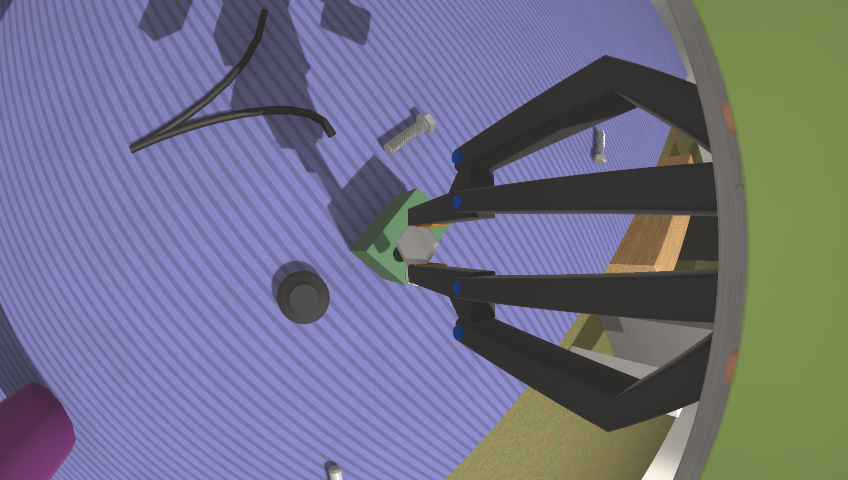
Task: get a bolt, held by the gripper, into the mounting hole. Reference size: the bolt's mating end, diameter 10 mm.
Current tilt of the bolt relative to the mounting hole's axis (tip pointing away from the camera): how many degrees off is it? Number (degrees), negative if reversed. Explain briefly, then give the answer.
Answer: Tip at (413, 278)
30 mm back along its center line: (416, 256)
If it were straight, that would be at (440, 283)
The difference has a component of 23.3 px towards the camera
At about 1.9 px/mm, that's 23.3 / 1.9 = 12.3 mm
Its back end leans asin(12.3 / 30) = 24° that way, so its tip points away from the camera
Answer: 24
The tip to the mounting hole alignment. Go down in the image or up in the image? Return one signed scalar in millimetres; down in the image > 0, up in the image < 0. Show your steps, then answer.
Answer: Tip at (413, 278), mounting hole at (400, 253)
Gap along the axis ≈ 23.0 mm
Pushed straight in, it lands at (398, 274)
Its miss has a component of 21.0 px down in the image
Scale that way ≈ 1.62 px/mm
Offset = 21.0 / 1.62 = 13.0 mm
Answer: -13.0
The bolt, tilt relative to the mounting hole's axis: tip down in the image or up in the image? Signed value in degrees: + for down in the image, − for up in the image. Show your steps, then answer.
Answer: Tip at (413, 278)
30 mm back along its center line: (416, 256)
If it were straight, that would be at (440, 283)
The difference has a component of 24.1 px up in the image
At about 2.15 px/mm, that's 24.1 / 2.15 = 11.2 mm
Its back end leans asin(11.2 / 30) = 22° that way, so its tip points down in the image
Answer: 22
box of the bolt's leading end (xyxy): [405, 270, 422, 286]
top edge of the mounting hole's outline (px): (401, 245)
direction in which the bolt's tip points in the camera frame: [-0.05, 0.44, 0.90]
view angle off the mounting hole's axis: 22°
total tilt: 34°
